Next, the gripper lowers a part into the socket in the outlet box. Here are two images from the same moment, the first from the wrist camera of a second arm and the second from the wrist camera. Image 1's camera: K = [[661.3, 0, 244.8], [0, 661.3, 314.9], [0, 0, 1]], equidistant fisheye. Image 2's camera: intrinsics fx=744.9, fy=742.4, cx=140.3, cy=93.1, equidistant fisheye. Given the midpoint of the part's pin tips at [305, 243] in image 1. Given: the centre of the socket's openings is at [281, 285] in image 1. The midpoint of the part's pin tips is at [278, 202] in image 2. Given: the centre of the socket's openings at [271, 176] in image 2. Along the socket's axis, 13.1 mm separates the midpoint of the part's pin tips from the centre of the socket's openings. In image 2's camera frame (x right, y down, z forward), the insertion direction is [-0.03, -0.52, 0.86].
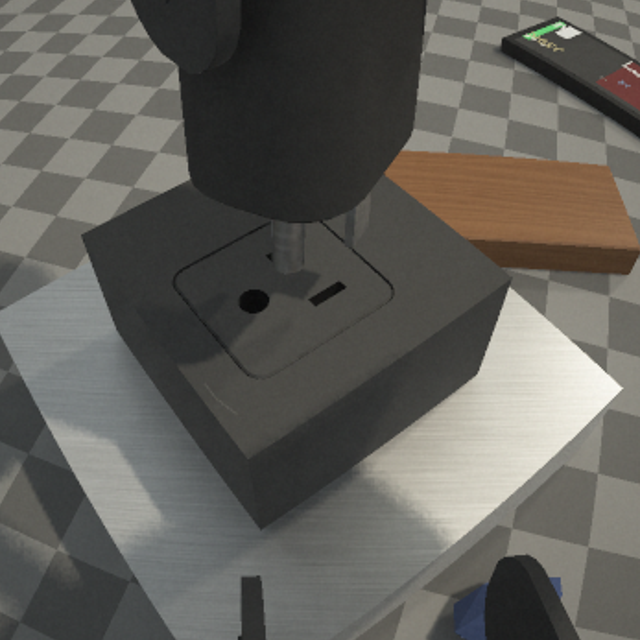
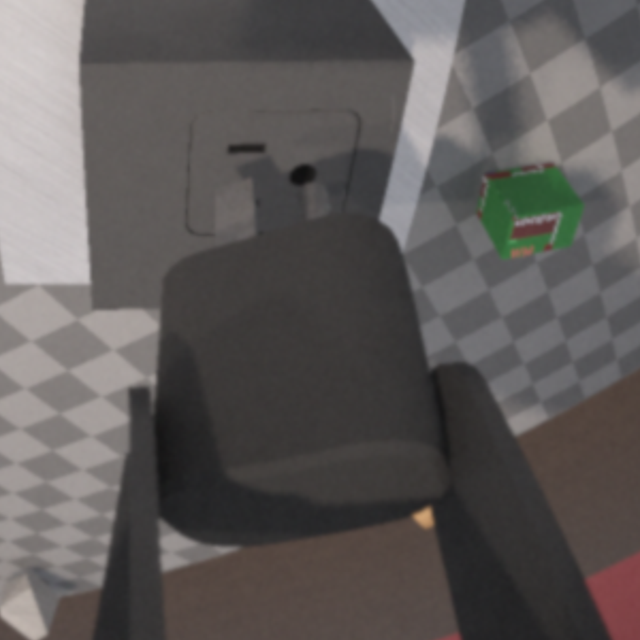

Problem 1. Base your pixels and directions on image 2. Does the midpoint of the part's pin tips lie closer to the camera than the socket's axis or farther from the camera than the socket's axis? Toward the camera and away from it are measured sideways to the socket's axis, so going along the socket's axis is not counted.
closer
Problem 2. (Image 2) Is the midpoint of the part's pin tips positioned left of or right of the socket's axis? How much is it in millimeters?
0.1 mm left
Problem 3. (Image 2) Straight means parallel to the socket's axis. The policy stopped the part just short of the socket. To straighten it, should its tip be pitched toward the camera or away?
Its tip should be pitched away from the camera.
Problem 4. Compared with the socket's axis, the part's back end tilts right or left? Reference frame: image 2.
left
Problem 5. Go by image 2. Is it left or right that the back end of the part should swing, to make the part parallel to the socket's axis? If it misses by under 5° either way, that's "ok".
right
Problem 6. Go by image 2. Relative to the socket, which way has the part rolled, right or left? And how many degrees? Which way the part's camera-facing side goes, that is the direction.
26° left
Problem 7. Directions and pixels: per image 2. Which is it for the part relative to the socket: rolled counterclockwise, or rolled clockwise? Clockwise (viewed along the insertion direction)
counterclockwise
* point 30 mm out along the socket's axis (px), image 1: [273, 147]
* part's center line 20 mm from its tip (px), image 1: [308, 130]
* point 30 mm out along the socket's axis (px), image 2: [304, 295]
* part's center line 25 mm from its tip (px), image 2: [288, 324]
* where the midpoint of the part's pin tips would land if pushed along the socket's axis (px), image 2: [264, 155]
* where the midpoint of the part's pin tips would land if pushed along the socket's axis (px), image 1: [306, 297]
